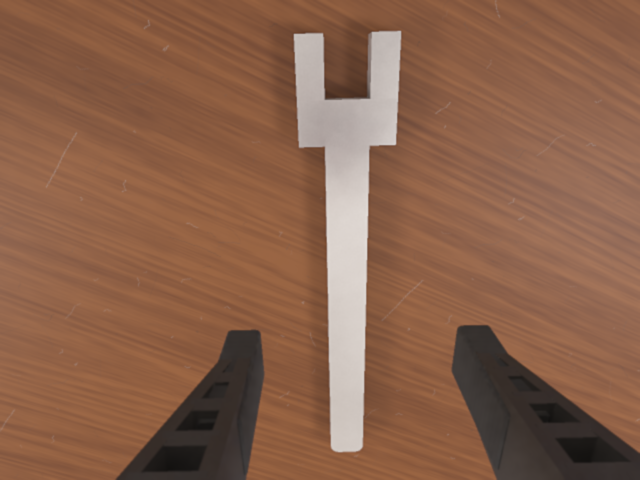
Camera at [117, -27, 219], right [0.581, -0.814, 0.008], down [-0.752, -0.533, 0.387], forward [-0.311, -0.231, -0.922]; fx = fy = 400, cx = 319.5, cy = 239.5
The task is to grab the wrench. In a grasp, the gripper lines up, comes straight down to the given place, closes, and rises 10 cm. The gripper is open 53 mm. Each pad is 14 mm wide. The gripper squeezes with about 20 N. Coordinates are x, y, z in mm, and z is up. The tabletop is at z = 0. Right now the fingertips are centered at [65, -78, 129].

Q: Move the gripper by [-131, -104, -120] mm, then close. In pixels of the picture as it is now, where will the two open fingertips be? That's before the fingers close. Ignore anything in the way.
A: [307, 434] and [381, 432]

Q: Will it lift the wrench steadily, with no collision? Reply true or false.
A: false
